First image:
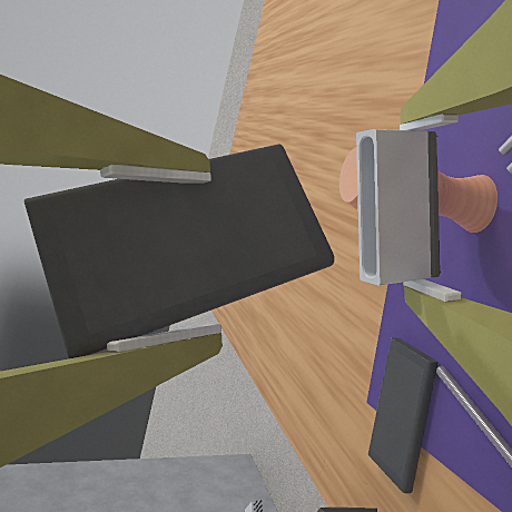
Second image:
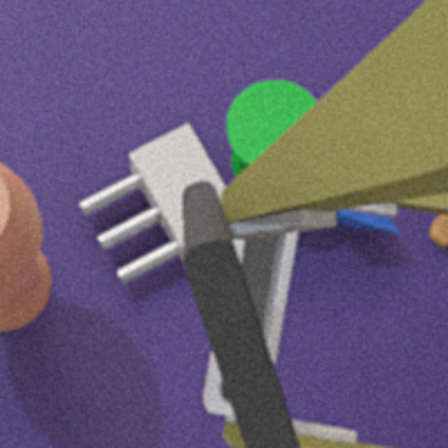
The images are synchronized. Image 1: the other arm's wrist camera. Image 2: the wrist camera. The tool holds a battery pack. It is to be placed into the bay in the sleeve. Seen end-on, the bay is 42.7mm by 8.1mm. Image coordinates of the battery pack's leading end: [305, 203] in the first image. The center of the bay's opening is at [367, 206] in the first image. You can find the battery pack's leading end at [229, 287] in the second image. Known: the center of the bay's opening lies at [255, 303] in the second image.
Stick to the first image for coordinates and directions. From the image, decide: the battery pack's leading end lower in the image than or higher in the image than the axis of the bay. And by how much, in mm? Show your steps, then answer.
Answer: Tip at [305, 203], bay at [367, 206]
Gap along the axis ≈ 17.8 mm
Pushed straight in, it lands at [356, 200]
Its miss has a component of 6.7 px toward the top of the picture
Scale that way ≈ 3.21 px/mm
Offset = 6.7 / 3.21 = 2.1 mm
Answer: 2.1 mm higher

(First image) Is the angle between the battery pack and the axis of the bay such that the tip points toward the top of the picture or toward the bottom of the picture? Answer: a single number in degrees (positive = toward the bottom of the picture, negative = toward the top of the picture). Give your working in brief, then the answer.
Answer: Tip at [305, 203]
50 mm back along its center line: [128, 253]
If it were straight, that would be at [121, 210]
The difference has a component of 43.2 px toward the bottom of the picture
At about 3.99 px/mm, that's 43.2 / 3.99 = 10.8 mm
Its tail end leans asin(10.8 / 50) = 12° that way, so its tip points toward the top of the picture
Answer: -12

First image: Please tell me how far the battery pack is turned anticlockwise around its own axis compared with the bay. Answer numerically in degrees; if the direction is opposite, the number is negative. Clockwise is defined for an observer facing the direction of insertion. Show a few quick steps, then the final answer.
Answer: Across its tip, its midline runs from [278, 146] to [333, 264]
Matched to the bay, that would run from [289, 135] to [320, 268]
So it's rolled about 28° anticlockwise
Answer: 28

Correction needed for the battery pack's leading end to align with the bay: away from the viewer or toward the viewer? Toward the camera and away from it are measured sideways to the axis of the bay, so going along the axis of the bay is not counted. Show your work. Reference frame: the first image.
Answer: Tip at [305, 203], bay at [367, 206]
Gap along the axis ≈ 17.8 mm
Pushed straight in, it lands at [356, 200]
Its miss has a component of 10.7 px away from the viewer
Scale that way ≈ 1.62 px/mm
Offset = 10.7 / 1.62 = 6.6 mm
Answer: Toward

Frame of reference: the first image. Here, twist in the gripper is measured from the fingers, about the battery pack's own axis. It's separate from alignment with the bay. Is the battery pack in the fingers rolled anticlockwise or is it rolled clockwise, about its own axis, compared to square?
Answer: Anticlockwise
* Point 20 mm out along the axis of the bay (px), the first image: [307, 209]
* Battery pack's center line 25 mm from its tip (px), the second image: [237, 317]
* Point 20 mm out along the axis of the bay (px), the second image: [265, 302]
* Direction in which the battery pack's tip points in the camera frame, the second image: [0.04, -0.24, 0.97]
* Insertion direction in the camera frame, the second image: [0.02, -0.02, 1.00]
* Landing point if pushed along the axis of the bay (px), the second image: [223, 288]
